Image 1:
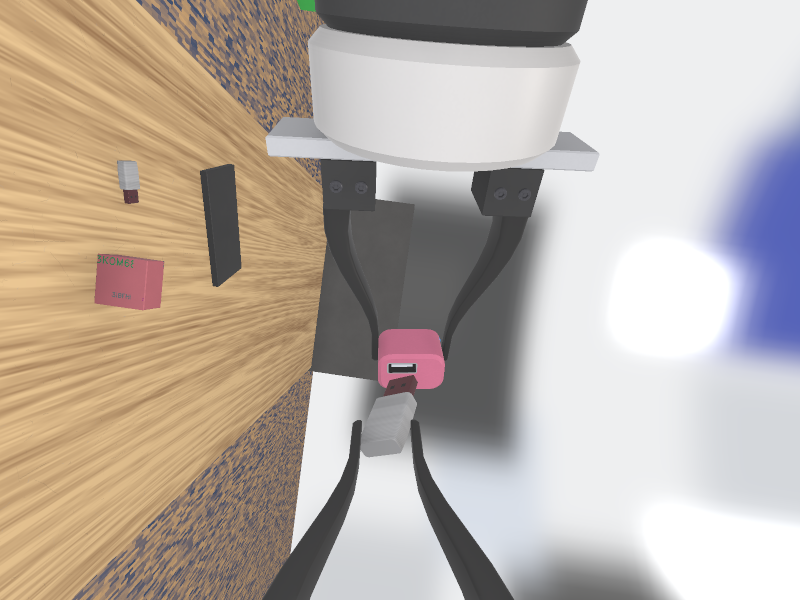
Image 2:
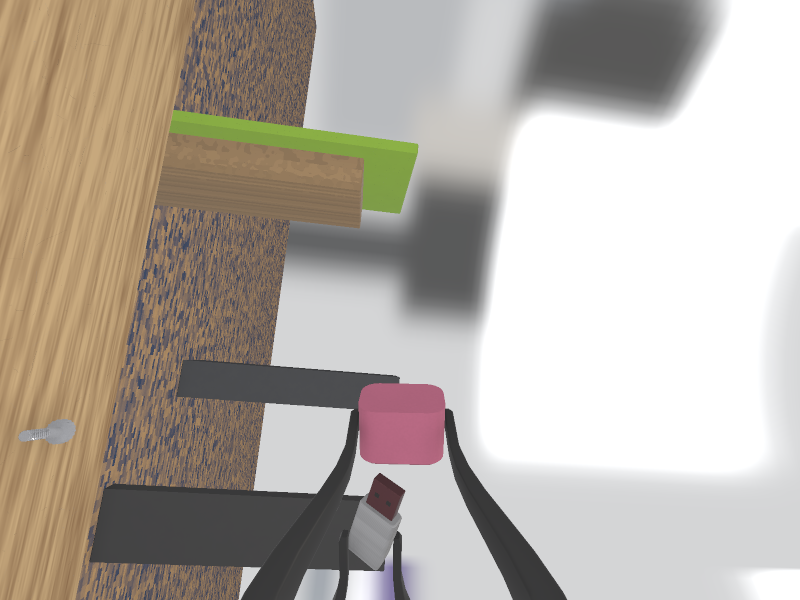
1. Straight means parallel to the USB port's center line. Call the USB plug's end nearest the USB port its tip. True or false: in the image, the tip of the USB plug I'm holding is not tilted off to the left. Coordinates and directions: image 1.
True
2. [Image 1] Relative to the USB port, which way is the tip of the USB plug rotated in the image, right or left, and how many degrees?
Right, 16 degrees
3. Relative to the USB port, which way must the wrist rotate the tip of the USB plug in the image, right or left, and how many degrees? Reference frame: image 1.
Left, 16 degrees
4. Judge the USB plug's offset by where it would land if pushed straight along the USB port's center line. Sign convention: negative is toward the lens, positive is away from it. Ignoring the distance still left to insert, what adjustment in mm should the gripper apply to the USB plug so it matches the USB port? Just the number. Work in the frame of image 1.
2.2
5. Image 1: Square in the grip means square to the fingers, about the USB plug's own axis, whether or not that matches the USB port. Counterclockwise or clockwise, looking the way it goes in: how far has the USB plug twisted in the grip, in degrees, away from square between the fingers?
counterclockwise, 28 degrees
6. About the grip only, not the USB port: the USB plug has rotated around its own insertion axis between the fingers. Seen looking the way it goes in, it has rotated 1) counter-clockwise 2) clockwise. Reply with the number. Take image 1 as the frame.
1
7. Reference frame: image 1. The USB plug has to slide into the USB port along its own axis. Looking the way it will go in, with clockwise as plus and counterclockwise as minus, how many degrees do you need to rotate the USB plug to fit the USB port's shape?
+28°
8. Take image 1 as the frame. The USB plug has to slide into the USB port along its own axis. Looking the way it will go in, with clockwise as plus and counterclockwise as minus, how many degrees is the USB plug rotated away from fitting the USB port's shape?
-28°
